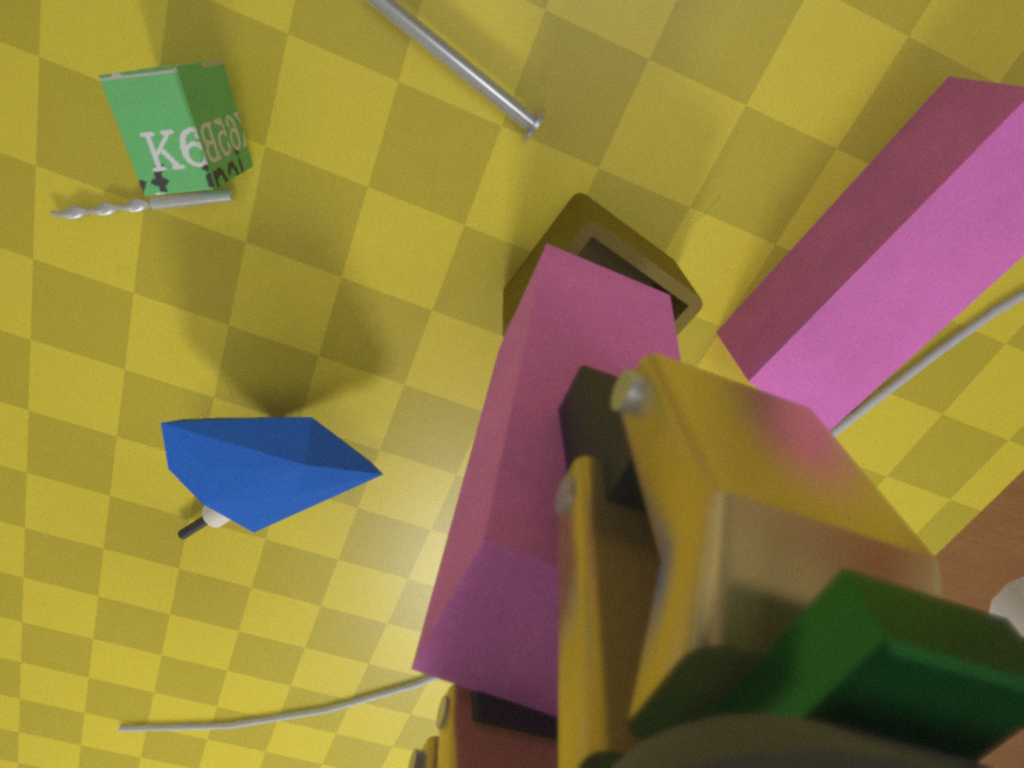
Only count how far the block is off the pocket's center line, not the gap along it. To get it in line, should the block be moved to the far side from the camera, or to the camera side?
To the far side from the camera, 6.5 mm.
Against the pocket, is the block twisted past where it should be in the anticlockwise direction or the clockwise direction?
anticlockwise
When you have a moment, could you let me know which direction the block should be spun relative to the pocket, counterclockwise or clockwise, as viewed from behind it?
Clockwise
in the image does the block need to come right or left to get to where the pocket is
right
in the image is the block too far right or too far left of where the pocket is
too far left
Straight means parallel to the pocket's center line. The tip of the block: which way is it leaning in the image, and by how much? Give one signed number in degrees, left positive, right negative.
-9°
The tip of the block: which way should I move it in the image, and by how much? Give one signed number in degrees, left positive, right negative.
9°
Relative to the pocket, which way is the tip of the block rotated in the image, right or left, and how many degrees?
Right, 9 degrees
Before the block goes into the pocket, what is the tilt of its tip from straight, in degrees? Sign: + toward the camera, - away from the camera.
+2°
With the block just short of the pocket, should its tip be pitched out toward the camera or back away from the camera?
Back away from the camera
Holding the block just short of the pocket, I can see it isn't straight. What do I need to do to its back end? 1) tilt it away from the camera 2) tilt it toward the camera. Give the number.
2
